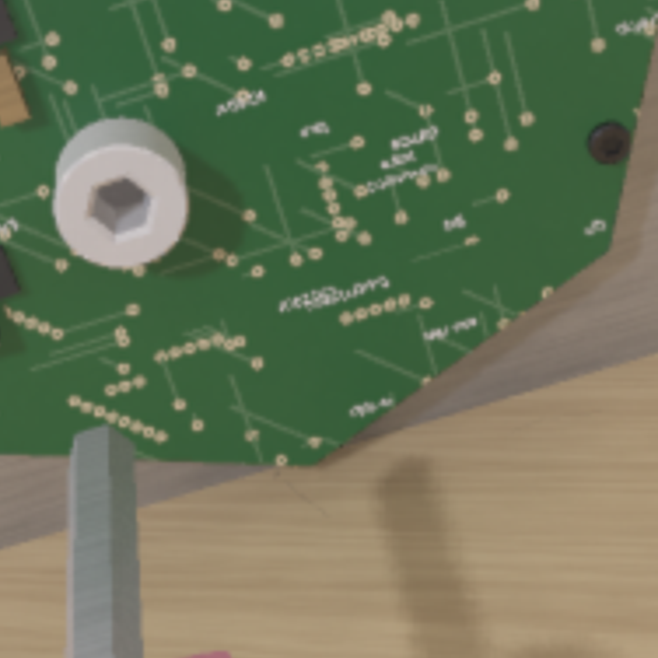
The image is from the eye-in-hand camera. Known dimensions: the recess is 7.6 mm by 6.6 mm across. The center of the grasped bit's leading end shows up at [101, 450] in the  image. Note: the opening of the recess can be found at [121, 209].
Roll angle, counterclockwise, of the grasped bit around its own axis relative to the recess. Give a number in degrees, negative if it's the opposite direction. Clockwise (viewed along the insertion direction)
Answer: -1
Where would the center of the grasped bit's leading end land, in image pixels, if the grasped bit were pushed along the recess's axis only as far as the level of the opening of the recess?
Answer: [99, 287]
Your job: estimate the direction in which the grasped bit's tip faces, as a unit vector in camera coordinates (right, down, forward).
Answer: [-0.05, -0.46, 0.89]
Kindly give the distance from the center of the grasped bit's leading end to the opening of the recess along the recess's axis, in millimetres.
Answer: 37.0 mm
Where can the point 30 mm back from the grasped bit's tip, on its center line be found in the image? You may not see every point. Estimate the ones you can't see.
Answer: [103, 637]
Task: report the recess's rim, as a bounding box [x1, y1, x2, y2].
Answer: [92, 181, 151, 236]
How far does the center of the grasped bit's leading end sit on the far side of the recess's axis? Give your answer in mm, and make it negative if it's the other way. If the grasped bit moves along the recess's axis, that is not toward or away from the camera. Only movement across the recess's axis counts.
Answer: 10.4
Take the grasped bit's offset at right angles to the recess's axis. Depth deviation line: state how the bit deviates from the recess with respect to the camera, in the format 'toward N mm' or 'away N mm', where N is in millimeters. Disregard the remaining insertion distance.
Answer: away 10.4 mm
